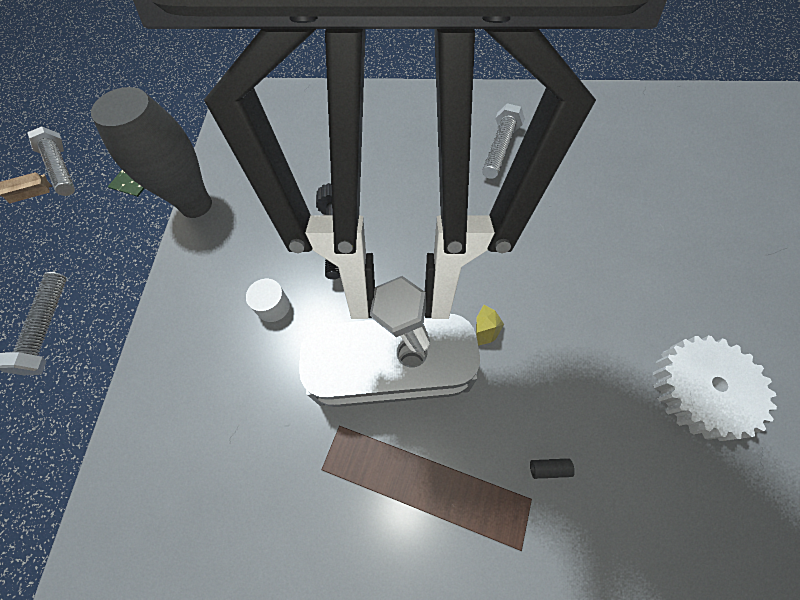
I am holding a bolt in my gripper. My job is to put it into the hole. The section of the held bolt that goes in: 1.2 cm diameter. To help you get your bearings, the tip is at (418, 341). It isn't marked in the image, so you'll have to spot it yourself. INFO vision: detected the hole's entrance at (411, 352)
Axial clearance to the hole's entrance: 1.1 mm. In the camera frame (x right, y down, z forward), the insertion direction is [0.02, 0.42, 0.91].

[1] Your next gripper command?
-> Swing the bolt's tail end 8° right and 7° to the far side, pivoting on its tip. Shift the bolt 3.1 mm left and 5.5 mm to the near side. Then push it straight in.
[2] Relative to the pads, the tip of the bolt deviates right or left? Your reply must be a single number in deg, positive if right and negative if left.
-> 10
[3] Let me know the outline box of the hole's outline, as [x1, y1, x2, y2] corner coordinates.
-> [398, 339, 425, 365]
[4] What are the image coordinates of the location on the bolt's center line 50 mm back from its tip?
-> (402, 313)
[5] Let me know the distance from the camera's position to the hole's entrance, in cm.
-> 19.9 cm
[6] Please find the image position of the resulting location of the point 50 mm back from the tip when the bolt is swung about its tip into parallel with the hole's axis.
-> (420, 299)
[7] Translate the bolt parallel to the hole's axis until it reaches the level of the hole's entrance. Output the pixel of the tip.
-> (418, 342)
